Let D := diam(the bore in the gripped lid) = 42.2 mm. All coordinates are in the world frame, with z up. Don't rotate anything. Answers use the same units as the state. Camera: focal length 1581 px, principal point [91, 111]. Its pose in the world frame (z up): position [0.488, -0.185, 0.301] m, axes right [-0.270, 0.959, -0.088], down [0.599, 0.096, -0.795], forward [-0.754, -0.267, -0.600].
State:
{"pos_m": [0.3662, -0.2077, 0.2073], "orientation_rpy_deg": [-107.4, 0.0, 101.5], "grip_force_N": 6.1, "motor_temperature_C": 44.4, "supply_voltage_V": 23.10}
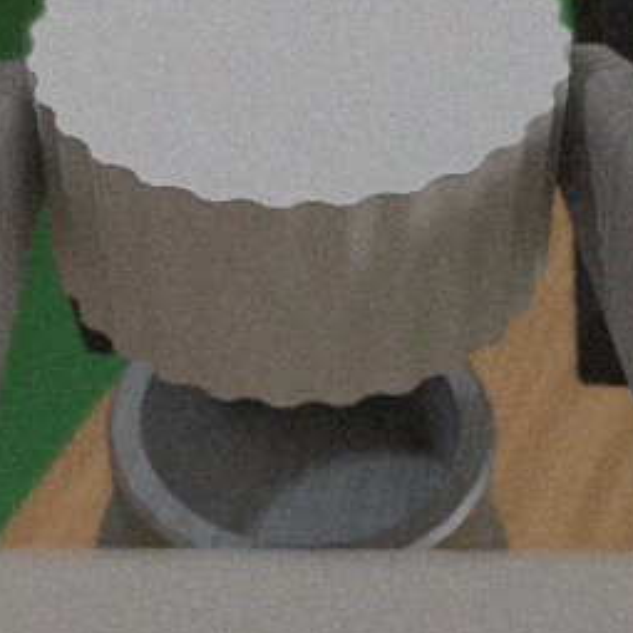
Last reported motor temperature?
44.4 C

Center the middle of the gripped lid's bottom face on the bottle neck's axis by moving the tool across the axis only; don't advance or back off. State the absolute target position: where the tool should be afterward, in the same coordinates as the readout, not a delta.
[0.3662, -0.2078, 0.2073]
